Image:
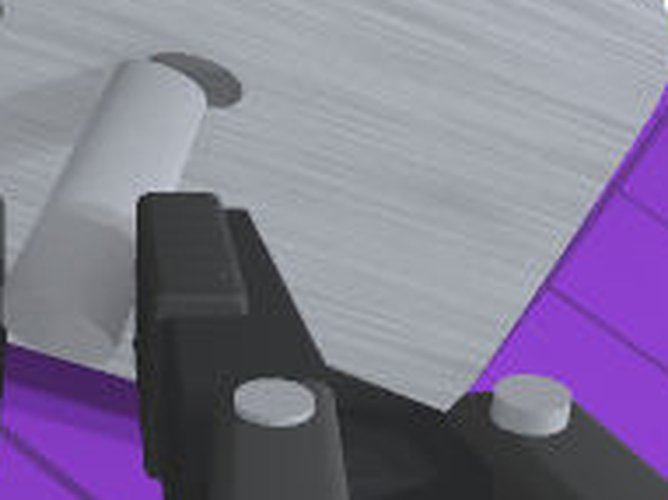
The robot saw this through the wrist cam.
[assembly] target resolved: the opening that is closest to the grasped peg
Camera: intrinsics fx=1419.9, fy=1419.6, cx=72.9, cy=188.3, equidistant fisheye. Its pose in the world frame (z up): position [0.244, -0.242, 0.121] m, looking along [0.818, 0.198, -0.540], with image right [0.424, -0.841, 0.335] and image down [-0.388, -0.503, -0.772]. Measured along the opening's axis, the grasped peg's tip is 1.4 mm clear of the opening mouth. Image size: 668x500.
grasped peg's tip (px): (160, 86)
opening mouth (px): (192, 80)
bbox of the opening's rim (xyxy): [141, 52, 242, 108]
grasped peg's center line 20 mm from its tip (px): (120, 178)
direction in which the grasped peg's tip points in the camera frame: [0.24, -0.48, 0.85]
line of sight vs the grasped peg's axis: 27°
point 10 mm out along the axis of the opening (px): (194, 131)
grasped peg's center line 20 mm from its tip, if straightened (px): (161, 195)
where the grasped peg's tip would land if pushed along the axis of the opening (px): (160, 79)
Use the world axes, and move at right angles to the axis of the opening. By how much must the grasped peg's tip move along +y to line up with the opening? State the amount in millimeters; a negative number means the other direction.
-2.9
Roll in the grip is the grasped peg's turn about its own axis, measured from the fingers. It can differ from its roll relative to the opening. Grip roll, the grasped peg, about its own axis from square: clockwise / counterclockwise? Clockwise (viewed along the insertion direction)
clockwise
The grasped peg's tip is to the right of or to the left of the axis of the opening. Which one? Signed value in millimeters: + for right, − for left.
-3.3
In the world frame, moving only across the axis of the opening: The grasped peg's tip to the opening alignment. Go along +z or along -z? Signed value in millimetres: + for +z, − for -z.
1.1
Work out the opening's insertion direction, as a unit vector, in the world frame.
[0.92, 0.40, 0.00]
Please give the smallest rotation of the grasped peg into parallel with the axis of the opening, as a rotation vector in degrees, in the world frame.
[0, 0, 12]
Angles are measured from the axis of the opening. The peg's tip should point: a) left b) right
a
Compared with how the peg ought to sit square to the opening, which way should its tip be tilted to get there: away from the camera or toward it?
Toward it
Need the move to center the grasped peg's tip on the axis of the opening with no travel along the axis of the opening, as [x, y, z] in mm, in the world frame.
[1.3, -2.9, 1.1]
